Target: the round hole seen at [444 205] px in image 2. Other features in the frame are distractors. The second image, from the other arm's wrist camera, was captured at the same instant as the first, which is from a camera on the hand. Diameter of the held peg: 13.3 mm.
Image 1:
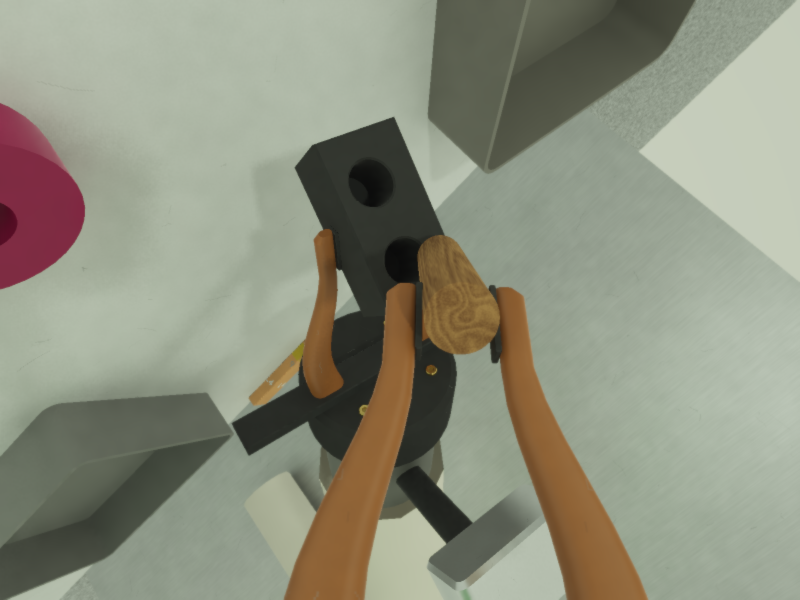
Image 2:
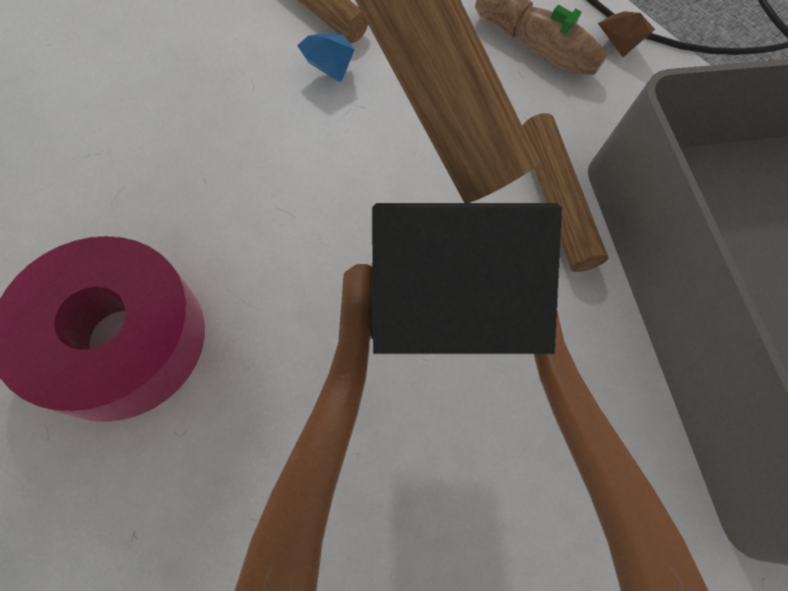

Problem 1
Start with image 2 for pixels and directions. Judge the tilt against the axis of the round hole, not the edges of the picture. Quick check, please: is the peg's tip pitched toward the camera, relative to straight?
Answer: No
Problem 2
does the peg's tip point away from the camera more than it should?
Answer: yes
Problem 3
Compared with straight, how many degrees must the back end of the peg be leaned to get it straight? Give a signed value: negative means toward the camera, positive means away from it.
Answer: +10.8°
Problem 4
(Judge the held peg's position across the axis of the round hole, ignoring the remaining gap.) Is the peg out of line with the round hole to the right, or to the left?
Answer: right
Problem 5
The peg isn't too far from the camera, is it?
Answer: No, it isn't.
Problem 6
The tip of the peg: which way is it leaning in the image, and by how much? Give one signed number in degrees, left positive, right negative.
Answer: -28.9°
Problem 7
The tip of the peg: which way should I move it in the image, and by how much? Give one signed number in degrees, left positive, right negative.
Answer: 28.9°
